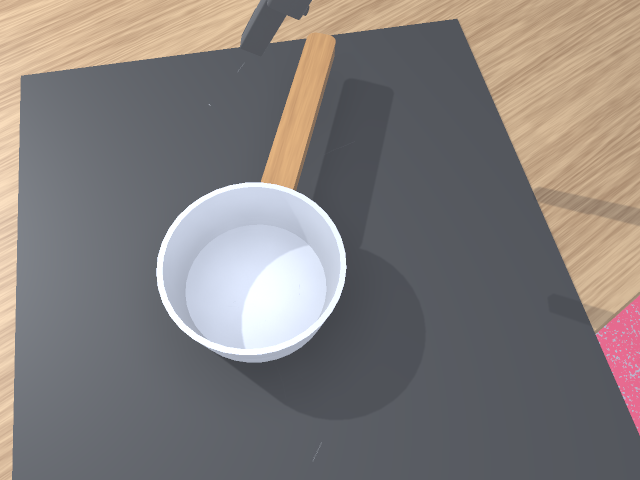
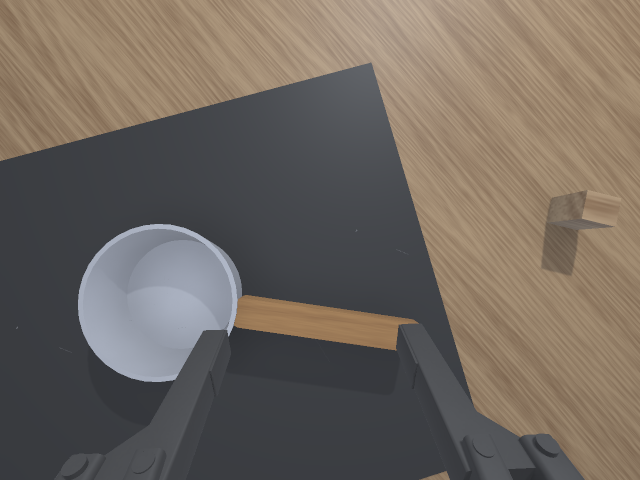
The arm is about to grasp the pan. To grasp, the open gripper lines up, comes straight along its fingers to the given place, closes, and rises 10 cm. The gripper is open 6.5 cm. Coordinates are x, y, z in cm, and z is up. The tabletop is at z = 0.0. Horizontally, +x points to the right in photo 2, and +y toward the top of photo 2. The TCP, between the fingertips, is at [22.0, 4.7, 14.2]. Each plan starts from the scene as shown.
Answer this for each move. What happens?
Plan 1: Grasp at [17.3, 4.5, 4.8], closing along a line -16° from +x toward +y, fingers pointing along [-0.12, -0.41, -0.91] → The fingers miss it, and close on air.
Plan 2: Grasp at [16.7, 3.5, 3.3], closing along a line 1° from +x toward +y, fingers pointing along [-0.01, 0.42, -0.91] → A finger hits the pan on the way in.
